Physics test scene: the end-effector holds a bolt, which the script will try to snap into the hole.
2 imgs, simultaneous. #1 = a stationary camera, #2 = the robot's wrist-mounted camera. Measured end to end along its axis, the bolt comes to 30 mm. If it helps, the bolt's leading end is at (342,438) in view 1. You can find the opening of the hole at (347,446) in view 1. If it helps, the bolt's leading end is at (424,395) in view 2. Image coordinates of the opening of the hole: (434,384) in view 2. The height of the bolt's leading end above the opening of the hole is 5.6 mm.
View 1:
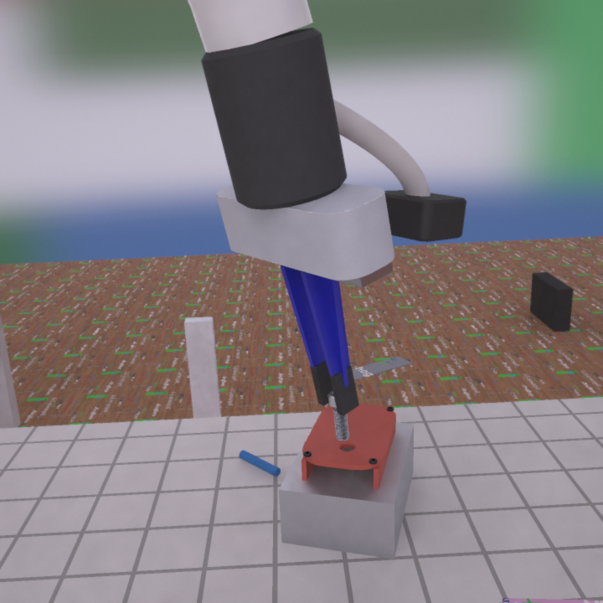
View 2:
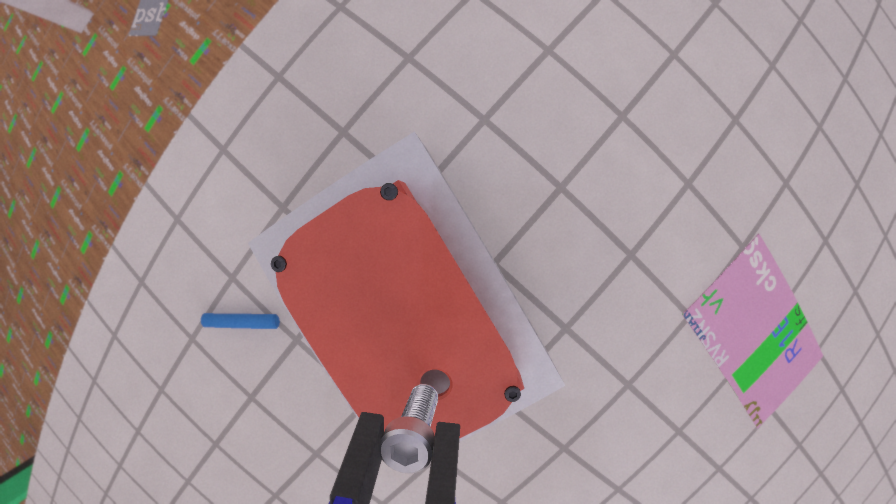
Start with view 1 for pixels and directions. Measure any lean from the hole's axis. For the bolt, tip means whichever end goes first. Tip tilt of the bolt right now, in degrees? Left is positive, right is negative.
-4°
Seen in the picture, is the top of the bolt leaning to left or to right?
left
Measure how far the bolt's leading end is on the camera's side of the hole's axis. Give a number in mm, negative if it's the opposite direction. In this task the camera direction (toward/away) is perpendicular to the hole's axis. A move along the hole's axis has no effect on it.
-0.8
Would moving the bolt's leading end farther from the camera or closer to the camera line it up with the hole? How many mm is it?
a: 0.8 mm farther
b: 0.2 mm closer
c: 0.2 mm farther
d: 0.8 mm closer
d
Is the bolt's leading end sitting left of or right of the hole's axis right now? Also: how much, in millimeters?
Left, 2.7 mm
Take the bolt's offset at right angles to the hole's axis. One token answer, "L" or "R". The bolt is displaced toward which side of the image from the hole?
L
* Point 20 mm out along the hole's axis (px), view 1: (346,417)
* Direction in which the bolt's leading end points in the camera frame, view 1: [0.11, 0.95, 0.28]
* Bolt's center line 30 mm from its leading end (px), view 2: (404,453)
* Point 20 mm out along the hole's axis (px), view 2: (428,414)
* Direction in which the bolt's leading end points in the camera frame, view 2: [0.10, -0.14, 0.98]
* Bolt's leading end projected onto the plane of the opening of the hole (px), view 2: (426,388)
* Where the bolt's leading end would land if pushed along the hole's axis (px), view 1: (342,446)
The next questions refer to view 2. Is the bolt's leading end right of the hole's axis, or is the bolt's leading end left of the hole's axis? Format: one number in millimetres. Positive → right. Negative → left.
-2.1
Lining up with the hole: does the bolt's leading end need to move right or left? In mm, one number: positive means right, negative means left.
2.1
